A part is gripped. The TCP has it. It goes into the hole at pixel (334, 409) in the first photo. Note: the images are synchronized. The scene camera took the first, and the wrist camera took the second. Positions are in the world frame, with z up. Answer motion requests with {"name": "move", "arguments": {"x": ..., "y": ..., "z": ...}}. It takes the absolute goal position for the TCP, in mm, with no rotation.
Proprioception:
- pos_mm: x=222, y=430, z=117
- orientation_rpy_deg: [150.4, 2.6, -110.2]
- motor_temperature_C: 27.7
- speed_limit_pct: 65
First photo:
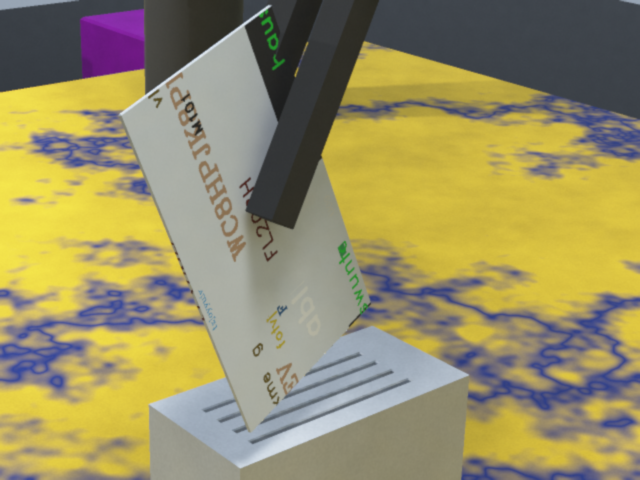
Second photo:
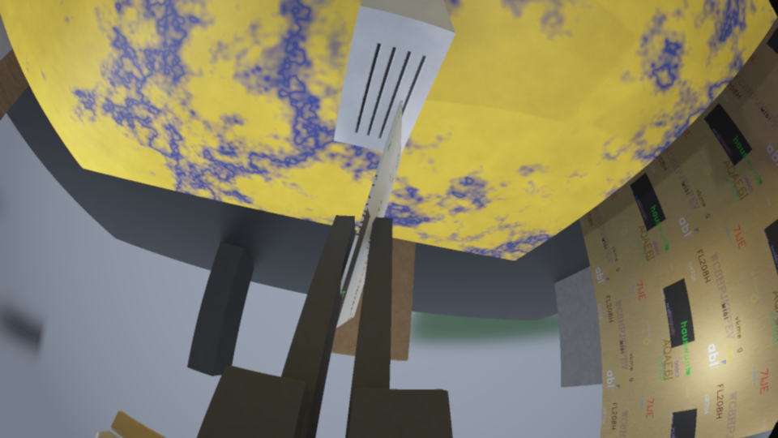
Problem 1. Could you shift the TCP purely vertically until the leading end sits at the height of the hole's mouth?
{"name": "move", "arguments": {"x": 222, "y": 430, "z": 101}}
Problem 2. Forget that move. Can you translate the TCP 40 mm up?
{"name": "move", "arguments": {"x": 222, "y": 430, "z": 157}}
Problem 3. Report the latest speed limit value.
65%
